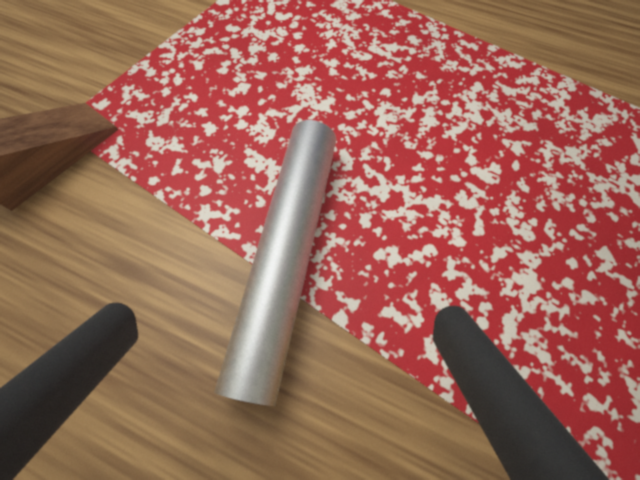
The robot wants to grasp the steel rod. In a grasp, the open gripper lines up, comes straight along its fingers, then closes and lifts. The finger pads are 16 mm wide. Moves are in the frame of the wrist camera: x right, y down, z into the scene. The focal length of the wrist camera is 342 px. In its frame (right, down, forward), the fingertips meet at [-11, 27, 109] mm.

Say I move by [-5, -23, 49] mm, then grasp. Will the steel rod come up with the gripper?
No.

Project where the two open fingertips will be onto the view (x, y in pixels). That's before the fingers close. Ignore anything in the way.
[184, 246] and [385, 248]
